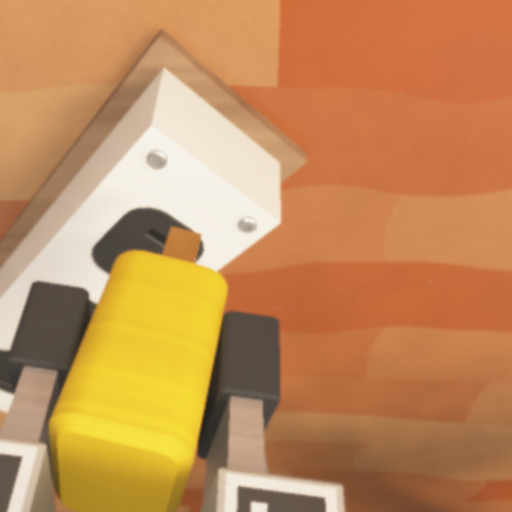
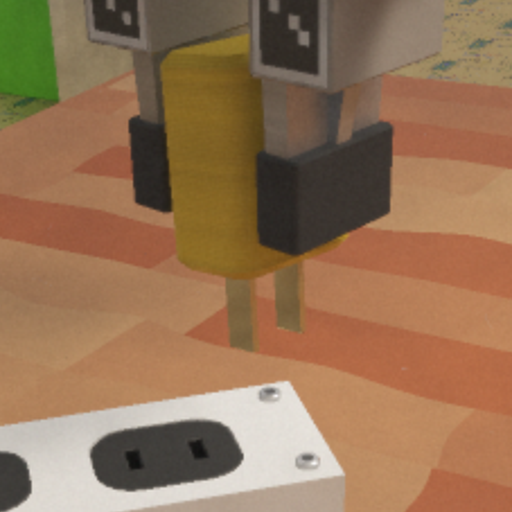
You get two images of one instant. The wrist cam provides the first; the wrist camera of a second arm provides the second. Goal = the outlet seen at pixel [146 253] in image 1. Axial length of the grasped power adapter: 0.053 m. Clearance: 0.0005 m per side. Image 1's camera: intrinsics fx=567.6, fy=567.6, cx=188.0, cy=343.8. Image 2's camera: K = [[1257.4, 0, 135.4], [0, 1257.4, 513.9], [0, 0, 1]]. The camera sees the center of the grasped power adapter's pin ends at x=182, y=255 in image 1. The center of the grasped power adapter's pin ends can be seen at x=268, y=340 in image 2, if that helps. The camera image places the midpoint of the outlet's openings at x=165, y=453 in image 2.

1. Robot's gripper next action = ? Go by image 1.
Tilt the grasped power adapter's tail end 6 degrees right and 4 degrees to the far side, pivoting on its tip. Roll it 31 degrees clockwise, as seen from its tail end. Shift the grasped power adapter 8.2 mm left and 20.5 mm to the far side. Then guide it straight in.
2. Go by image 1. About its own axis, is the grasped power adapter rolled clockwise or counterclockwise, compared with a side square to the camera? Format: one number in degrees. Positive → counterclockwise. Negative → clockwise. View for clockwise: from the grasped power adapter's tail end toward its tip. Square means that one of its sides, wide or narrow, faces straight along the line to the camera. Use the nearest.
5
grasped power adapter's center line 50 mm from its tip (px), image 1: x=120, y=466
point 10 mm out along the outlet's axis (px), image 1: x=141, y=281
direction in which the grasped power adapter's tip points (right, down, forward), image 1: [0.18, -0.74, 0.64]
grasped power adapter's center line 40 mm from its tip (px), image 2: x=256, y=122
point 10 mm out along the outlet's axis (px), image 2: x=161, y=408
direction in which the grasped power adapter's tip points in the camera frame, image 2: [0.10, 0.89, 0.45]
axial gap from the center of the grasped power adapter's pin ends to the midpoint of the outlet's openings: 19.1 mm
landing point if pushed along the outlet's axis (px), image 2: x=270, y=427
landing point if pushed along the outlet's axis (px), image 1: x=189, y=196
